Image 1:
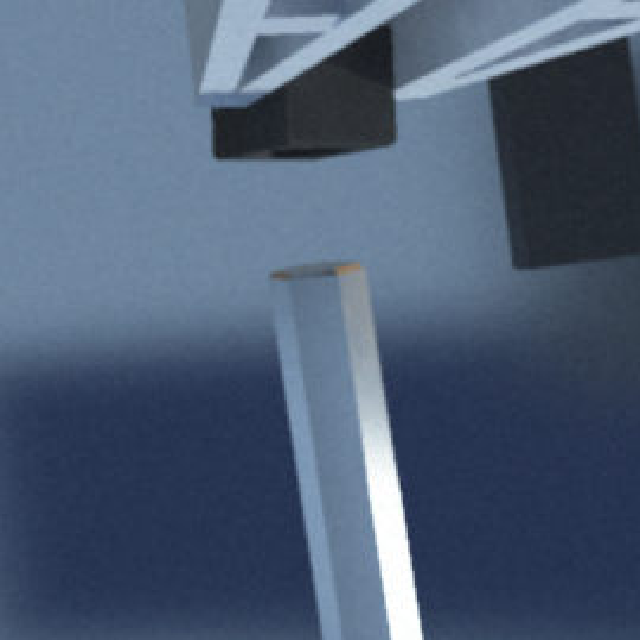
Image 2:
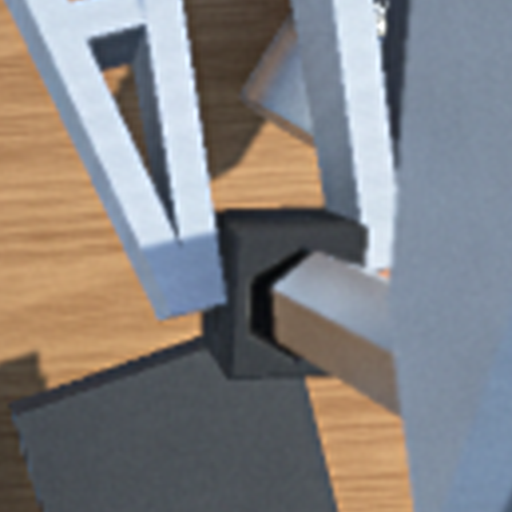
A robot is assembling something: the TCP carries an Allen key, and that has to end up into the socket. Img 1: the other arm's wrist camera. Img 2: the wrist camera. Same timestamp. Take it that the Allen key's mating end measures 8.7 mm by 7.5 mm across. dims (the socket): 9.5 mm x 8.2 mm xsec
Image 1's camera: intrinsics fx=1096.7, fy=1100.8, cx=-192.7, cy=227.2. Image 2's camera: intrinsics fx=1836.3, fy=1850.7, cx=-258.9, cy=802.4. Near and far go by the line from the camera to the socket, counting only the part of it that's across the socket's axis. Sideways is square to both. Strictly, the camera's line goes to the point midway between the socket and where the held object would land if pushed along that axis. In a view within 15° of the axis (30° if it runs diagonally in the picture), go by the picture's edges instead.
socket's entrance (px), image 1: [300, 153]
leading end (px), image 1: [314, 267]
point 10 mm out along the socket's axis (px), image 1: [304, 255]
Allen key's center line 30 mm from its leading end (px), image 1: [360, 571]
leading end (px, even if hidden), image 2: [318, 303]
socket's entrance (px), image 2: [297, 305]
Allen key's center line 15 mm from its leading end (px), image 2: [378, 335]
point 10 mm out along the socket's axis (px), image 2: [314, 318]
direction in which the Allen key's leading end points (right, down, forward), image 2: [-0.02, -0.40, 0.91]
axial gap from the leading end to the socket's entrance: 1.1 cm
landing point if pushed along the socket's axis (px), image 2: [299, 289]
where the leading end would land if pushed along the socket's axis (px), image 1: [309, 151]
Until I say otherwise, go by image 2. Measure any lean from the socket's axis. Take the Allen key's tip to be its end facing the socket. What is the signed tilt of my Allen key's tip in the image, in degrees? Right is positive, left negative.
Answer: -9.1°
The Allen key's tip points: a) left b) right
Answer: a
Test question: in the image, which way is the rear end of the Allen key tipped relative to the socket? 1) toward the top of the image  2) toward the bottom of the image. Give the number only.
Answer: 2
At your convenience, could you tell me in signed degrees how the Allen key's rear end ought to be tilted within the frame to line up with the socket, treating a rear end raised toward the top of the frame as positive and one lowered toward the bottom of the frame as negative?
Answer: +2.5°
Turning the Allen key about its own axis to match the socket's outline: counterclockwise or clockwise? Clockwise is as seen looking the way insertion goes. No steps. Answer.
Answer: clockwise
